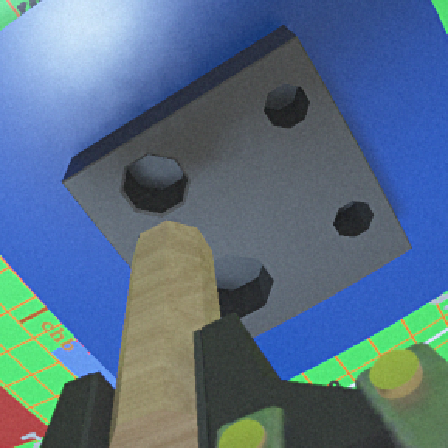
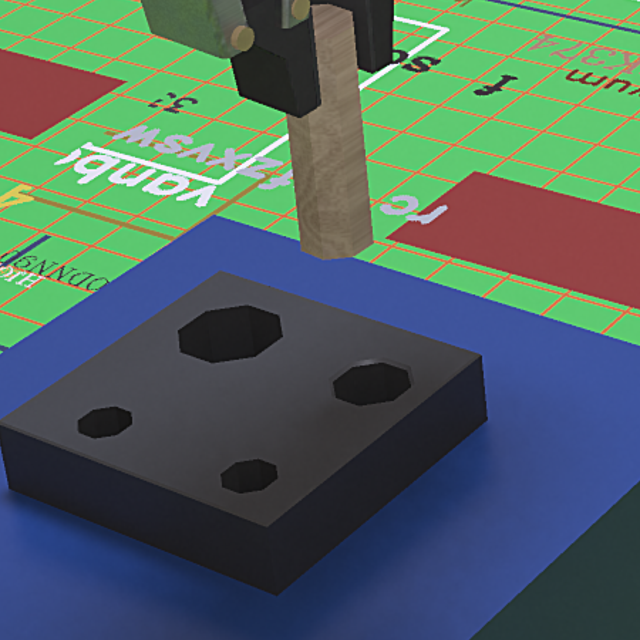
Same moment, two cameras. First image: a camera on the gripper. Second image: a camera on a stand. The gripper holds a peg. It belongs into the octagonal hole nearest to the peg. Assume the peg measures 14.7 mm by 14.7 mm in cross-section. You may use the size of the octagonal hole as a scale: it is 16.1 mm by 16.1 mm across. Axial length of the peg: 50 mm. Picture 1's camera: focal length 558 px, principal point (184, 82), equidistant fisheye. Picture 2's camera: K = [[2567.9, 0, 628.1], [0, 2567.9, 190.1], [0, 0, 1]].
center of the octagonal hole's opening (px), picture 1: (155, 186)
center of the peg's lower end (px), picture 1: (172, 255)
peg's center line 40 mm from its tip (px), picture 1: (171, 398)
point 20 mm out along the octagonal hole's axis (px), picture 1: (152, 224)
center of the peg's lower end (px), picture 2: (336, 239)
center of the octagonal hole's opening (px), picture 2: (371, 381)
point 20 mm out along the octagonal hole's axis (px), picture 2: (362, 300)
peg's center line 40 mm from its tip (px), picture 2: (319, 66)
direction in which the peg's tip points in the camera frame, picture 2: [0.03, 0.86, 0.52]
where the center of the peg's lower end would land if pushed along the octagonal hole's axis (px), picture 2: (355, 392)
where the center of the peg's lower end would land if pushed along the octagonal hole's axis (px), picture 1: (172, 176)
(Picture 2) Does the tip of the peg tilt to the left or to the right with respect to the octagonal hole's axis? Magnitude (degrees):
left, 1.0 degrees
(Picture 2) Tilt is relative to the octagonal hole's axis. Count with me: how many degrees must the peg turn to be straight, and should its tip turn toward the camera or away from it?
2.4 degrees, toward the camera.
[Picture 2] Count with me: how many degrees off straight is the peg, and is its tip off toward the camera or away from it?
2.4 degrees, away from the camera.
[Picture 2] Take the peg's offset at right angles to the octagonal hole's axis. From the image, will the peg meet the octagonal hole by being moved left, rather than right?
No
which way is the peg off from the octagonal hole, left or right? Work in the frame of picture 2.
left
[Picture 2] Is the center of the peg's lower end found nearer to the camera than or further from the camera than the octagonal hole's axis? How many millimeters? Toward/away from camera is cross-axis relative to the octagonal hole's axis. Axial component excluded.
nearer, 3.7 mm
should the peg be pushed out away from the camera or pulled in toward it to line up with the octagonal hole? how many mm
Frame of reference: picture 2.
pushed out away from the camera, 3.7 mm
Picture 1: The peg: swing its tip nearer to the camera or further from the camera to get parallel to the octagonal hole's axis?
nearer
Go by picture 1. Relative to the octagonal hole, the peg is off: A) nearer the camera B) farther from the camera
A
